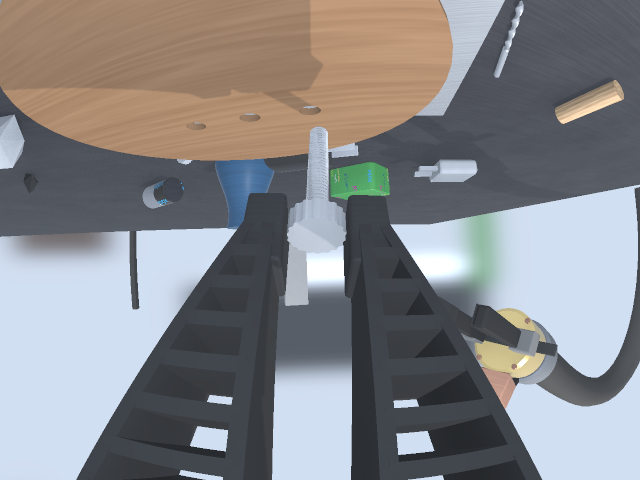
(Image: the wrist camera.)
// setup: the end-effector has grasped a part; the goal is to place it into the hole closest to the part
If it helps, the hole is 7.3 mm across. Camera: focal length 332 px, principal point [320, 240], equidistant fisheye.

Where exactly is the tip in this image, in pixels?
[318, 133]
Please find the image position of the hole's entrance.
[309, 110]
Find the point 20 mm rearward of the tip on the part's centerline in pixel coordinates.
[317, 175]
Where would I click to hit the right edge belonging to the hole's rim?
[320, 110]
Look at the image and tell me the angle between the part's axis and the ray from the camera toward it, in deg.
36°
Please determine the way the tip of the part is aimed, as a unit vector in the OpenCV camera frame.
[0.01, -0.81, 0.59]
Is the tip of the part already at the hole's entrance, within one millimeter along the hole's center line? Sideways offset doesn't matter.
No
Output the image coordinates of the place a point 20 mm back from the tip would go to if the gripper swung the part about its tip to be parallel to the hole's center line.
[321, 193]
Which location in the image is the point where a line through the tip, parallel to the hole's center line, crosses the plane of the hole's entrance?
[318, 110]
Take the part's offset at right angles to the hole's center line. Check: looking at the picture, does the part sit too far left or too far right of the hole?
Too far right
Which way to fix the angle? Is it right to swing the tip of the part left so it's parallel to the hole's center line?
Yes
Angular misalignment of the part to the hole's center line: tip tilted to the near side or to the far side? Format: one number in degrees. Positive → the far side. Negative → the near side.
33
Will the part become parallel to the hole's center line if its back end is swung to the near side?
No
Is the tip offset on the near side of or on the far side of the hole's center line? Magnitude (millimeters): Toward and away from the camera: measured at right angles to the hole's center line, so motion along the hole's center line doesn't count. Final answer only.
Near side, 0.3 mm
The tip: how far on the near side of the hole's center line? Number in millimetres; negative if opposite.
0.3
